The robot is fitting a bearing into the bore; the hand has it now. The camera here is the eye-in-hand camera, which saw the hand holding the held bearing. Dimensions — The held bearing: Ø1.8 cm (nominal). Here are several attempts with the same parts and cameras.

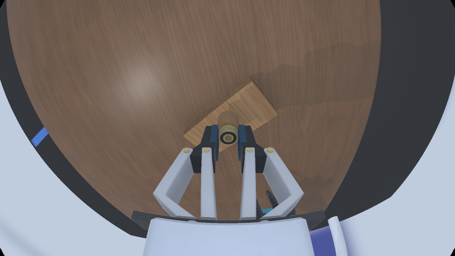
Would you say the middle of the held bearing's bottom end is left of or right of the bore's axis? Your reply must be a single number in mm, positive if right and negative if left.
0.0
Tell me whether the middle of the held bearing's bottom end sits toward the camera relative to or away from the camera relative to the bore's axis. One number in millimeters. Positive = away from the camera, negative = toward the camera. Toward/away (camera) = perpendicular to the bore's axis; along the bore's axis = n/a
0.0

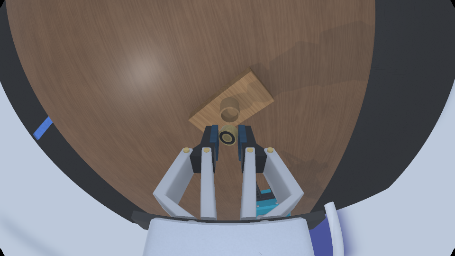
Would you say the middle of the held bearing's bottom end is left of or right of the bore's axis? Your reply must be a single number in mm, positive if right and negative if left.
0.0
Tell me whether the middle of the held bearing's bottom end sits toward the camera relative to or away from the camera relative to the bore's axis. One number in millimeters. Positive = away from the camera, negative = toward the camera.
0.2

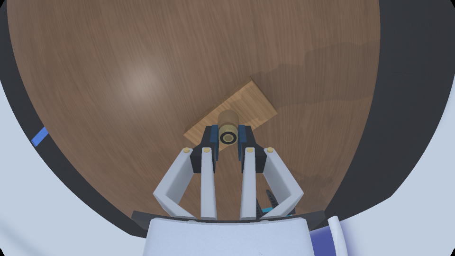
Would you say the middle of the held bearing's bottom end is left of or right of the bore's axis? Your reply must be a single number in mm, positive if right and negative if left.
0.0
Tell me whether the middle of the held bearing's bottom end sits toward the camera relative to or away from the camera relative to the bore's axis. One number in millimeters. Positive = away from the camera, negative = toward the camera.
0.3

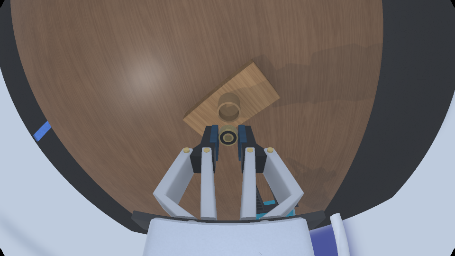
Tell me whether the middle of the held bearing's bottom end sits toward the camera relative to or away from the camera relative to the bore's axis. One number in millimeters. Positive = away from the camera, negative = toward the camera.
18.0

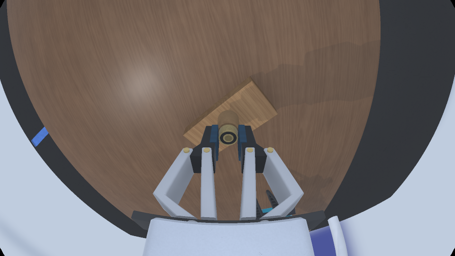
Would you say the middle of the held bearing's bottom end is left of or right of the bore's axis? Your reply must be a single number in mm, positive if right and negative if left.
0.0
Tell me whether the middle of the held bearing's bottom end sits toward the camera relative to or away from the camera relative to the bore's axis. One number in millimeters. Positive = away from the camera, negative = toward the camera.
0.0

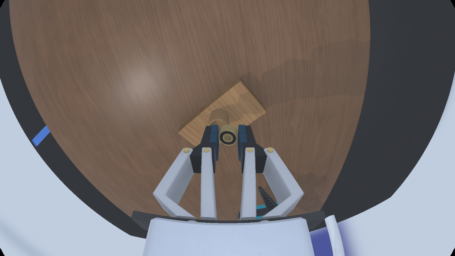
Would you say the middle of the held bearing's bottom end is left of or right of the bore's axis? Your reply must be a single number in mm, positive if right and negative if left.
11.0
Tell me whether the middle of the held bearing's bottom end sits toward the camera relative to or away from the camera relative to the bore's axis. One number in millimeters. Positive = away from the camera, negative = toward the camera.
-4.1
